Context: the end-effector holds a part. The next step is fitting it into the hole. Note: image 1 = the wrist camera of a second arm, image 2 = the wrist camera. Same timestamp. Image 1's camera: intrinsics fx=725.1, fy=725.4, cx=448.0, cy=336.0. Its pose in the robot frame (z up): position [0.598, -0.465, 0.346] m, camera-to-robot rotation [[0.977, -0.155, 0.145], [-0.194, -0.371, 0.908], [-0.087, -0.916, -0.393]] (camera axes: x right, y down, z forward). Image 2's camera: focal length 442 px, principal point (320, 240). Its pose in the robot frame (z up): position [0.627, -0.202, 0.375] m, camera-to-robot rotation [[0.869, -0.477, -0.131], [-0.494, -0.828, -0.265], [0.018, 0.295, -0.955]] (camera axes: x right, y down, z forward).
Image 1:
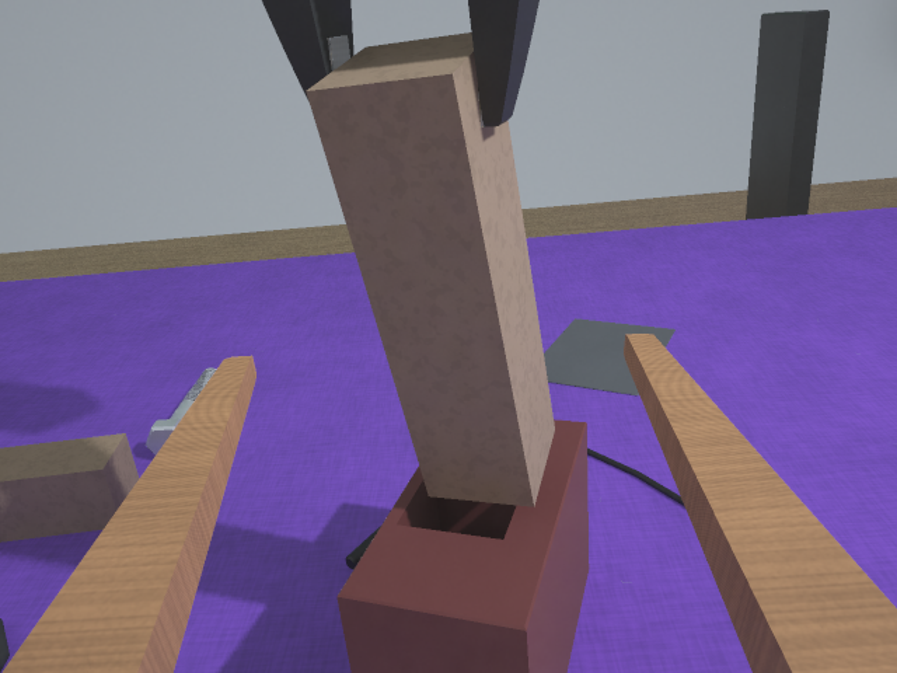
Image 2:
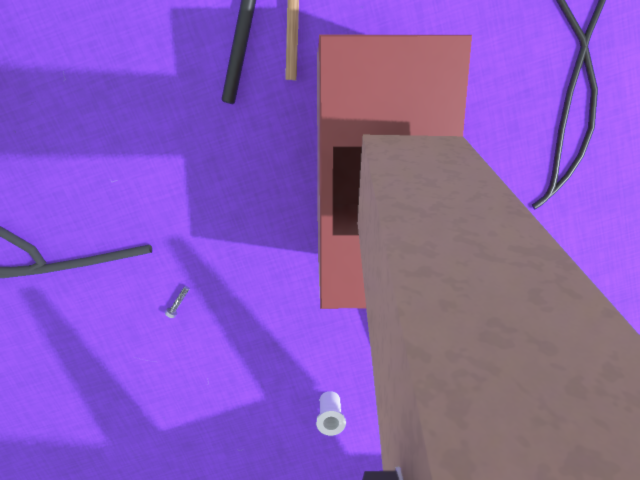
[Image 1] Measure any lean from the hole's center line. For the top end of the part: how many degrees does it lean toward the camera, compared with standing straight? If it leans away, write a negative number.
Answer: +11°

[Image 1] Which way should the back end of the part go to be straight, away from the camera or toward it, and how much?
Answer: Away from the camera, 11 degrees.

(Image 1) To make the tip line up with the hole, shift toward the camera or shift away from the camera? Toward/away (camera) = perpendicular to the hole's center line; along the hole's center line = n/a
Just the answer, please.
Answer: Toward

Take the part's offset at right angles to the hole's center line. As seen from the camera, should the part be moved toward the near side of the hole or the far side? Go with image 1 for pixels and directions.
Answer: near

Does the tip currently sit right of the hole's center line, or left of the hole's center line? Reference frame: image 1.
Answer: Right

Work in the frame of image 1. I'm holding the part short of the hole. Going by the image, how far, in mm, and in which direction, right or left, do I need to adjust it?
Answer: 11.5 mm, left

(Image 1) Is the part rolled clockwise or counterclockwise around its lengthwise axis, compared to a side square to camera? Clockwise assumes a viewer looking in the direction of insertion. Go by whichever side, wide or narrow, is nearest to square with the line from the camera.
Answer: Clockwise
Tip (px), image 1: (493, 461)
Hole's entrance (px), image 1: (465, 498)
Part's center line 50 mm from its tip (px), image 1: (469, 351)
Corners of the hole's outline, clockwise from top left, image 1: (432, 463), (528, 474), (503, 539), (396, 524)
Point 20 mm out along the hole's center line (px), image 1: (460, 451)
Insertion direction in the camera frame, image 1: [0.09, 0.92, 0.39]
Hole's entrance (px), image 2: (377, 192)
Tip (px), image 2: (407, 182)
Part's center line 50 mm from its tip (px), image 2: (431, 245)
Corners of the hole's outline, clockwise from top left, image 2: (332, 146), (425, 146), (419, 234), (332, 235)
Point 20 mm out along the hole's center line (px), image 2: (384, 201)
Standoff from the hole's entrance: 12.8 mm
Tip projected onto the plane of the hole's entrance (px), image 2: (401, 177)
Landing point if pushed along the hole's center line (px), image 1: (495, 491)

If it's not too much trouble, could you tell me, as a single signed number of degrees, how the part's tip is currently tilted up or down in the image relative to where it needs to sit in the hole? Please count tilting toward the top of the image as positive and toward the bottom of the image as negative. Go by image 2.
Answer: +12°

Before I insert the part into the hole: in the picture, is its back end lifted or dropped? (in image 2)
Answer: Dropped
